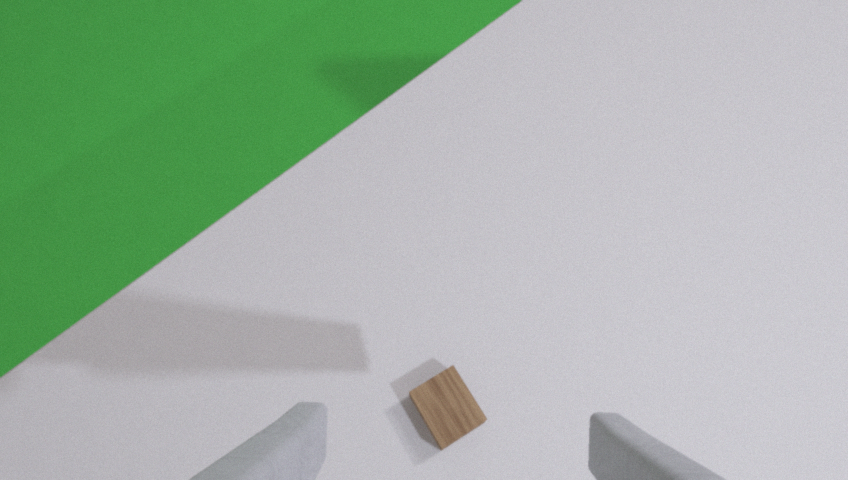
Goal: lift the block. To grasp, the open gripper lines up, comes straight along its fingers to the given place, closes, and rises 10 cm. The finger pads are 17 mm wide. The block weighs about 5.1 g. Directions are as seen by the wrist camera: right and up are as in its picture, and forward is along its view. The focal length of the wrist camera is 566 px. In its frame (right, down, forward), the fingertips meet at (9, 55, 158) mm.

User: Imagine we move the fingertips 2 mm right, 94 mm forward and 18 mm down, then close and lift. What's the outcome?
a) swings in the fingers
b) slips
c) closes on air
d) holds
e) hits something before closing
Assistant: b
